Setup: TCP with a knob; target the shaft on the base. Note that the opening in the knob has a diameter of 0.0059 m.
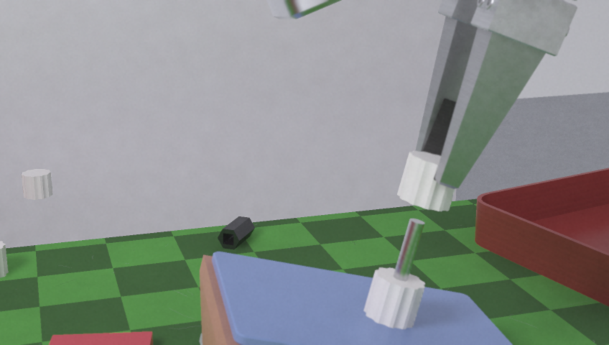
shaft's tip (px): [417, 221]
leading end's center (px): [423, 201]
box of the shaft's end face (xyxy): [409, 218, 424, 224]
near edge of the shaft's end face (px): [416, 223]
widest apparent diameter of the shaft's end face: 15 px
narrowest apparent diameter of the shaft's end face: 4 px
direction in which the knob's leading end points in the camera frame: [-0.25, 0.94, 0.22]
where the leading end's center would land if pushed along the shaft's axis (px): [416, 223]
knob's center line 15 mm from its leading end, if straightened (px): [434, 162]
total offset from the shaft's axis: 4.0 mm
